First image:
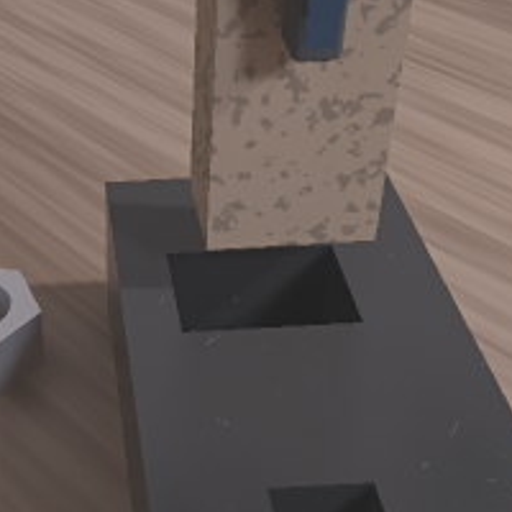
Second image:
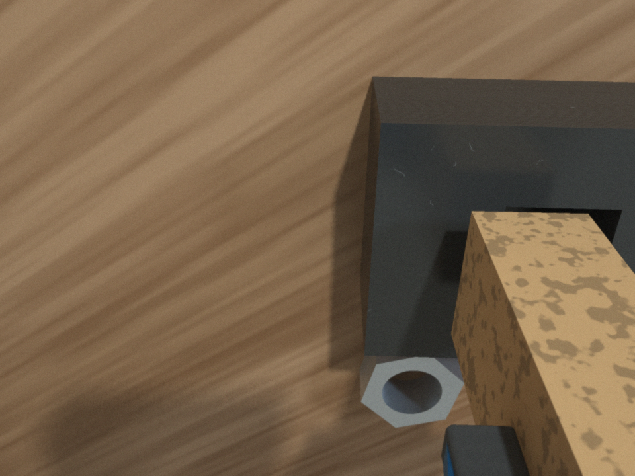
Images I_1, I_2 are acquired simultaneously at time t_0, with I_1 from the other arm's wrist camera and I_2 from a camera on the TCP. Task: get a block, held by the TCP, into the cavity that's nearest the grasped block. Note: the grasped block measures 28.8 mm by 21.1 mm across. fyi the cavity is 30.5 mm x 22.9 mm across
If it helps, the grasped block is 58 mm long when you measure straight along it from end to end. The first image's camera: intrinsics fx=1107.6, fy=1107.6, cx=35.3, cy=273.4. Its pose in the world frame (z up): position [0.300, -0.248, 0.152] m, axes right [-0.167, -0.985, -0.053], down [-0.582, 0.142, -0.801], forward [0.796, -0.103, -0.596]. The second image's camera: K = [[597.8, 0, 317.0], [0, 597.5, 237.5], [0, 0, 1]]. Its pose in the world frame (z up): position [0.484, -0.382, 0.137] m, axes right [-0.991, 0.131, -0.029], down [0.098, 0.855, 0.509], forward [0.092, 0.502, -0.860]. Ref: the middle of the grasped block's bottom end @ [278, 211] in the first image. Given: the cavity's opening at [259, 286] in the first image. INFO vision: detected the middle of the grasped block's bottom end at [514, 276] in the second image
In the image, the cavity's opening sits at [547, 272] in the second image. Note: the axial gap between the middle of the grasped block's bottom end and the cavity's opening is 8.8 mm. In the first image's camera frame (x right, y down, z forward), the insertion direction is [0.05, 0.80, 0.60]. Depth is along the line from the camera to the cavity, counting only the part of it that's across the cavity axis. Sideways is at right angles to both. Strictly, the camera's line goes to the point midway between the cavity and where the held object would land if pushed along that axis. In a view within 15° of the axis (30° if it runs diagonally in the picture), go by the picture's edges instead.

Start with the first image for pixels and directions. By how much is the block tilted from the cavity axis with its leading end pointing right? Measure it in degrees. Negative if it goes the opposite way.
0

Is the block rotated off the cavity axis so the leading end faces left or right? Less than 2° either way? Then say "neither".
neither

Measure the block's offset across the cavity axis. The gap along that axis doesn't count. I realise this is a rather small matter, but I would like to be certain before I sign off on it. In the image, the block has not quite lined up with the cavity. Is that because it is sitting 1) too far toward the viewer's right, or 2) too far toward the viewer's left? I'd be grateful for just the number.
1

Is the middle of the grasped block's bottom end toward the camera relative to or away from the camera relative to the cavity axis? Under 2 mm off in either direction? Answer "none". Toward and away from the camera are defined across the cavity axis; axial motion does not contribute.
Away

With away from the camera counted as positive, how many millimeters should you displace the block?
-11 mm

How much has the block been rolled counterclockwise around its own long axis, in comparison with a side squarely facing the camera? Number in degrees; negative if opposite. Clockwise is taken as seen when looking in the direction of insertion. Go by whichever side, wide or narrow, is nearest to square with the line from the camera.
14

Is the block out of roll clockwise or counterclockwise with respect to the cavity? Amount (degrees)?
0°
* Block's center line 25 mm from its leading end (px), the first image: [289, 86]
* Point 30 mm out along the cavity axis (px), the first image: [272, 137]
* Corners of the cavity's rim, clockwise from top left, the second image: [506, 206], [622, 209], [584, 330], [482, 327]
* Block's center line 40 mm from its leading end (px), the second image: [591, 442]
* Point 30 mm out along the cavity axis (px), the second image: [601, 372]
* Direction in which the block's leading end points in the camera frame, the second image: [0.02, -0.51, 0.86]
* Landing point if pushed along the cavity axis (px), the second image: [503, 252]
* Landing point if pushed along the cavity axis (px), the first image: [274, 252]
